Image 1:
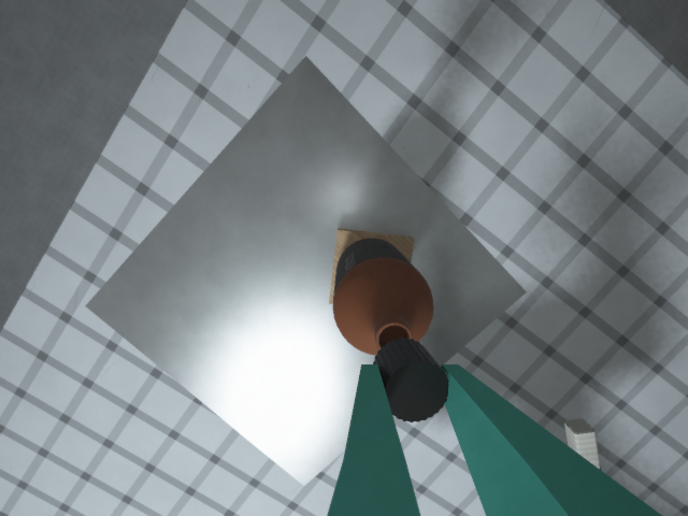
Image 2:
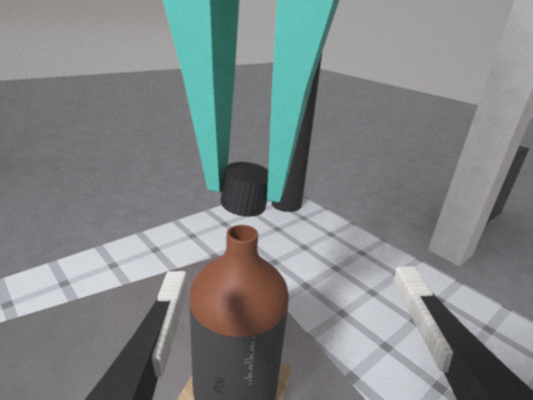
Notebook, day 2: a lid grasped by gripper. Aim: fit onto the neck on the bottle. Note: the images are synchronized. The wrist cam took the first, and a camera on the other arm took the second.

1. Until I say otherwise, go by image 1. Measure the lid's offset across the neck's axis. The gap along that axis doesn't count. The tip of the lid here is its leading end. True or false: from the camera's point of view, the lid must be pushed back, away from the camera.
False
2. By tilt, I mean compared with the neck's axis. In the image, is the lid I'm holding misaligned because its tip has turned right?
No
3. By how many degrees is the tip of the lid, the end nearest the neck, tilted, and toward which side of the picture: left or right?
7° to the left
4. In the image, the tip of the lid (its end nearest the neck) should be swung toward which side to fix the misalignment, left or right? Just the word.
right
